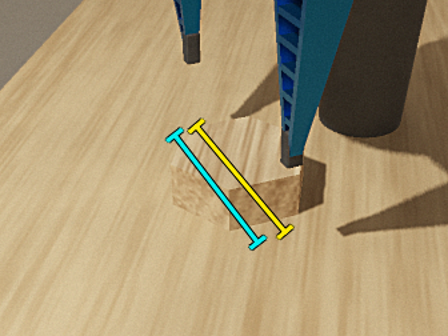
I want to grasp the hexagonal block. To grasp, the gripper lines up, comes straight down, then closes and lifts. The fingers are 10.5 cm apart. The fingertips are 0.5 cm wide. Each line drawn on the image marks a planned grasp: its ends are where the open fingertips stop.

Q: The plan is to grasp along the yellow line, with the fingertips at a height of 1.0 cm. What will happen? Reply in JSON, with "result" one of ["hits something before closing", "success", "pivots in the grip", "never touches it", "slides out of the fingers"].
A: {"result": "success"}
